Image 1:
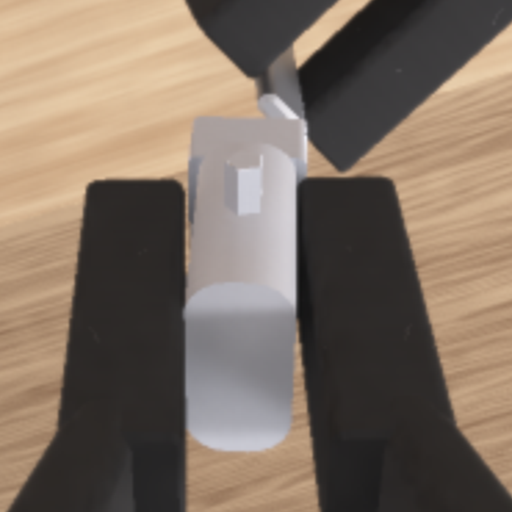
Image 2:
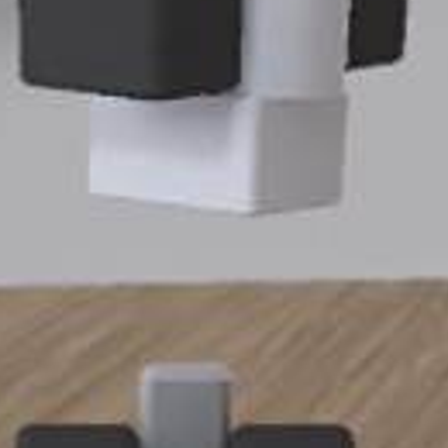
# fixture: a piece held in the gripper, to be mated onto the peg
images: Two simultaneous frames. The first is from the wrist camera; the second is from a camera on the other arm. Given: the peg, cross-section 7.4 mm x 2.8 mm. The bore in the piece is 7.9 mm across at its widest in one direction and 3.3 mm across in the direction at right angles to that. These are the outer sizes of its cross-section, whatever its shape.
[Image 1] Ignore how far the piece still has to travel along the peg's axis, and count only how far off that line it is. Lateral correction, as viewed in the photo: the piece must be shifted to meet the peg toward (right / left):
Right
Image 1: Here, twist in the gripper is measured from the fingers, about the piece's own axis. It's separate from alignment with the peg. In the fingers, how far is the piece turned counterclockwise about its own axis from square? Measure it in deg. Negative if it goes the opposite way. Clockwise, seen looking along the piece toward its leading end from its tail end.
0
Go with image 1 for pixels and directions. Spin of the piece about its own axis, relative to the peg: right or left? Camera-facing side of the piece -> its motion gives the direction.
Right
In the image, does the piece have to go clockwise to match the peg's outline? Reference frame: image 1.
No.
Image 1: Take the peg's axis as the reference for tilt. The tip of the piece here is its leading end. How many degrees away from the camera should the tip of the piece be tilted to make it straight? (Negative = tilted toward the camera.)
2°
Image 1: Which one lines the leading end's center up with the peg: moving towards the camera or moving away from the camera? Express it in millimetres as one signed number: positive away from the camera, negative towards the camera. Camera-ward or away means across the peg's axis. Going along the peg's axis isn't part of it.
-1
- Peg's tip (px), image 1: (282, 120)
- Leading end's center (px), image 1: (248, 182)
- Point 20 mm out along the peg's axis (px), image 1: (294, 210)
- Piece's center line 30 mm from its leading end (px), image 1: (239, 358)
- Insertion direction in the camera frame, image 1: [-0.01, -0.59, 0.81]
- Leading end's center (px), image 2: (214, 199)
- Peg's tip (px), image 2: (185, 366)
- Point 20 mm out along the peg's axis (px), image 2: (190, 108)
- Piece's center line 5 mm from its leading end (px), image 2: (217, 134)
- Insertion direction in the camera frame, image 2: [0.00, 0.92, 0.40]
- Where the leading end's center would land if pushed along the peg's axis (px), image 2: (210, 352)
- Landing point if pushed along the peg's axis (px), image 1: (244, 128)
